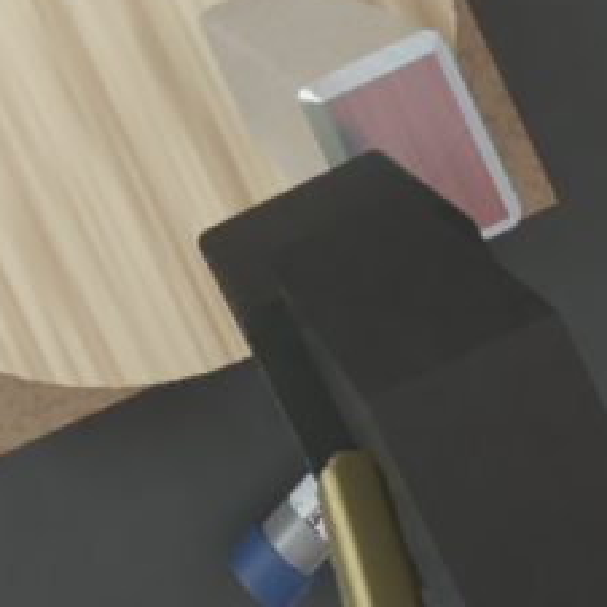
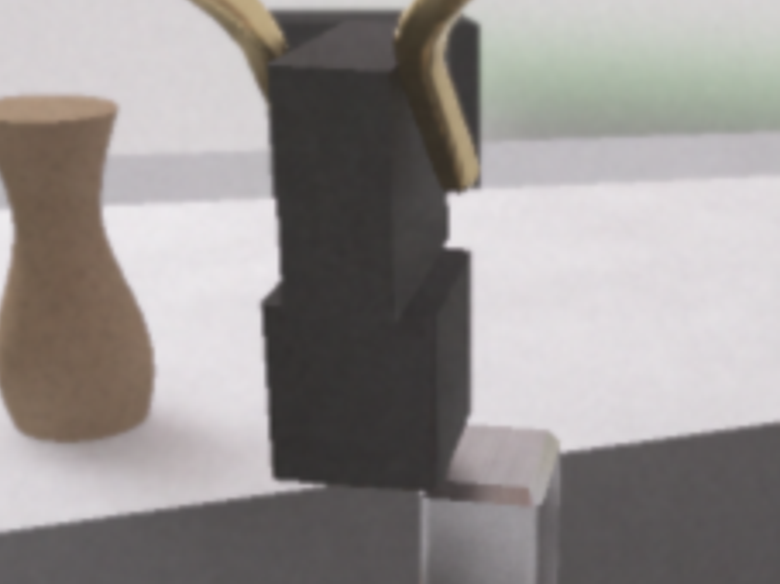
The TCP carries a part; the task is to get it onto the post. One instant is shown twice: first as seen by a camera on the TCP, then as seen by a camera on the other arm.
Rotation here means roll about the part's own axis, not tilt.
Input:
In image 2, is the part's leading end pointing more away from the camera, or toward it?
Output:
Away

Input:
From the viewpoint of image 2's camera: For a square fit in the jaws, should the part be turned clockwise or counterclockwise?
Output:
Clockwise
